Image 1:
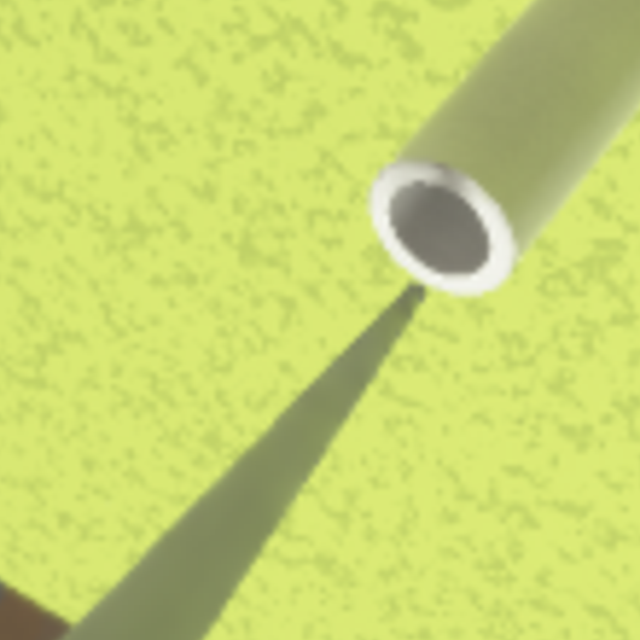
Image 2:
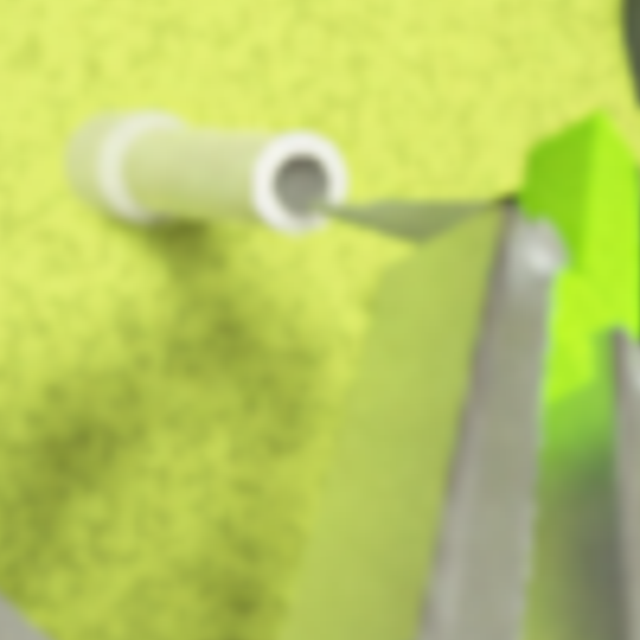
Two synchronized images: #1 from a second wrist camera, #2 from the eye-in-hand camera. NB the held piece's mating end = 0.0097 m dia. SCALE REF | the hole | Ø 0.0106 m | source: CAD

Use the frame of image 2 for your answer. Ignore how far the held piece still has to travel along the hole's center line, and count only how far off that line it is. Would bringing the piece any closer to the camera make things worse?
Yes

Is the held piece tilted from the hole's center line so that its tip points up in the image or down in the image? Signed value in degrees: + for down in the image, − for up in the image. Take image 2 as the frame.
-0.3
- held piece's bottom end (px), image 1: (417, 290)
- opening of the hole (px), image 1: (438, 229)
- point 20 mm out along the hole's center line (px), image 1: (330, 359)
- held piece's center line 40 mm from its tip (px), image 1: (181, 586)
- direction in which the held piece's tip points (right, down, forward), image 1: [0.57, -0.69, 0.44]
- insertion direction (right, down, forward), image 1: [0.59, -0.69, 0.43]
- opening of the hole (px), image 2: (301, 184)
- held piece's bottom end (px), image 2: (315, 208)
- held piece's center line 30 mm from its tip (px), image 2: (415, 222)
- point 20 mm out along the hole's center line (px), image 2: (364, 191)
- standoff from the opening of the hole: 10.6 mm
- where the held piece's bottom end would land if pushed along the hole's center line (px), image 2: (283, 203)
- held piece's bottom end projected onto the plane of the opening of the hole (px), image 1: (473, 222)
